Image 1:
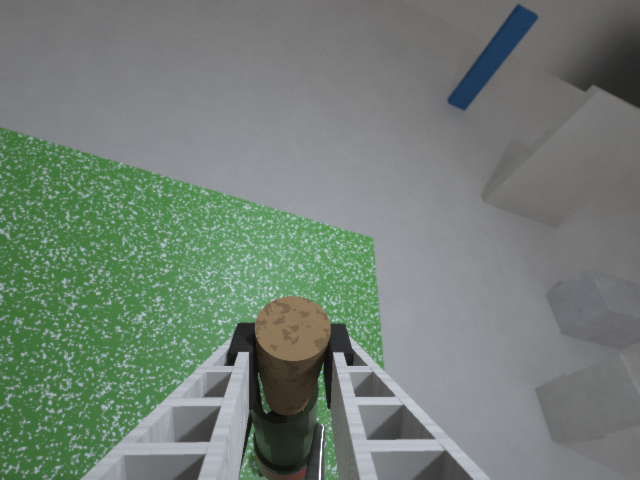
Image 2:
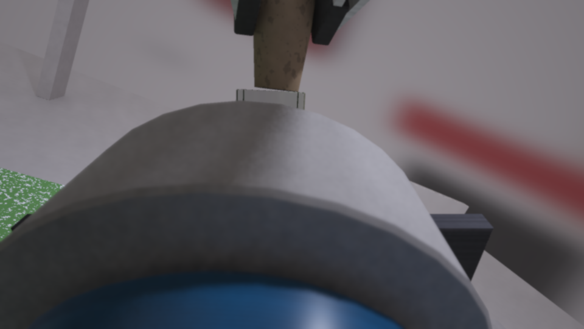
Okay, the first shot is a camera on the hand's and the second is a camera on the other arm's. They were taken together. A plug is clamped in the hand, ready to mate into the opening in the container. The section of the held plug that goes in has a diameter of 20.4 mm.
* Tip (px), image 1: (287, 392)
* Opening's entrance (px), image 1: (283, 387)
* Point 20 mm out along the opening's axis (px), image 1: (281, 359)
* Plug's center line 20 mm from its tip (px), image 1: (289, 364)
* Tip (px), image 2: (276, 89)
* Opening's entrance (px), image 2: (271, 90)
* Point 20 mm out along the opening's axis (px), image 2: (272, 33)
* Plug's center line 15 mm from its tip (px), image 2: (280, 46)
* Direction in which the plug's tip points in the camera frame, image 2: [-0.11, 0.97, 0.21]
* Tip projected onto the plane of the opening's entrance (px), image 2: (276, 91)
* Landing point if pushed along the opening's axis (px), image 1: (287, 393)
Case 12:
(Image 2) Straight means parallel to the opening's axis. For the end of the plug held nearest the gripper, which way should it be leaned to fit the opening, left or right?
left
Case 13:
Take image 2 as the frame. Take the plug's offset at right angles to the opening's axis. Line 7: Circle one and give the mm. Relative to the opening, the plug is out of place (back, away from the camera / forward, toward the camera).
Forward, toward the camera, 1.7 mm
